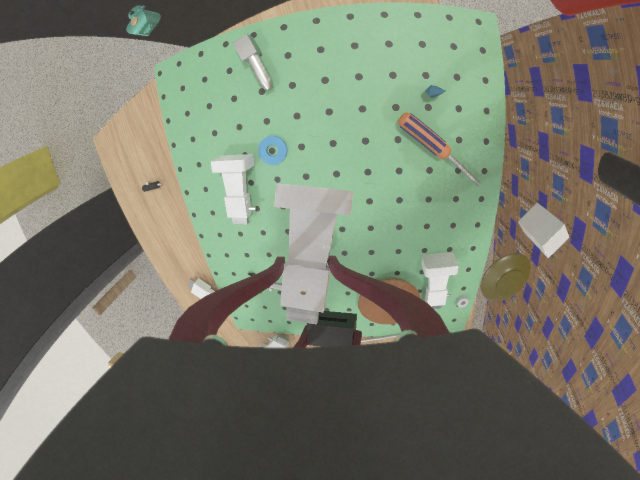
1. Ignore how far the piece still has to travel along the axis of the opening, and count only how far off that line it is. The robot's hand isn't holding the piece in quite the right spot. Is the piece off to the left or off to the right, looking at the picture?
It's off to the left.
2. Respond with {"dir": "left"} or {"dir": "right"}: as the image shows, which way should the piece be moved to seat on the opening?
{"dir": "right"}
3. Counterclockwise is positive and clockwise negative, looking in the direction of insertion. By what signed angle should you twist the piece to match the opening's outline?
-7°
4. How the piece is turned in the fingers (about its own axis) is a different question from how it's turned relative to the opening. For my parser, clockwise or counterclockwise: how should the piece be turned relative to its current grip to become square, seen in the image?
counterclockwise
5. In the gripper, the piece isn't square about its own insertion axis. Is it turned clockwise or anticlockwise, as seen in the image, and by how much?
clockwise, 10°
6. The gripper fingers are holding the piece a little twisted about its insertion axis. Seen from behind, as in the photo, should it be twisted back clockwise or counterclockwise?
Counterclockwise
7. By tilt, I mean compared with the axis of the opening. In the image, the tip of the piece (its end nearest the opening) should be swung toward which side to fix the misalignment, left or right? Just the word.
right
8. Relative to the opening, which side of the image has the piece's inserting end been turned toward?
Left
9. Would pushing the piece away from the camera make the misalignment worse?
No
